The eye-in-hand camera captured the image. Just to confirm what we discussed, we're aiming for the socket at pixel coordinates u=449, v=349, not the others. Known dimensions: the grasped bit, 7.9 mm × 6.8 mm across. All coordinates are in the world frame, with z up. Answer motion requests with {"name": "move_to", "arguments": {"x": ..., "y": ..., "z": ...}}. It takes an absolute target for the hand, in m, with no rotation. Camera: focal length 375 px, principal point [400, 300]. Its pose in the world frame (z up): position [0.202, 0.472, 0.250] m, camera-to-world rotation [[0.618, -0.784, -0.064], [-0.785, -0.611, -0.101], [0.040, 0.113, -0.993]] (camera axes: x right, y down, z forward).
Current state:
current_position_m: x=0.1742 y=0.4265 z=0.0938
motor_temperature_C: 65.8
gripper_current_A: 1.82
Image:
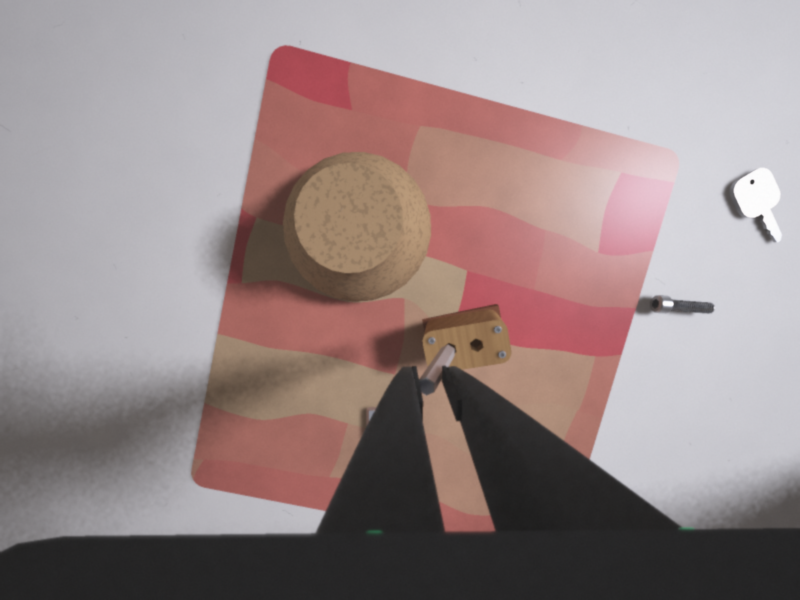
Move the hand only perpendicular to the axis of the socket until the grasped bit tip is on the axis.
{"name": "move_to", "arguments": {"x": 0.1706, "y": 0.4220, "z": 0.0938}}
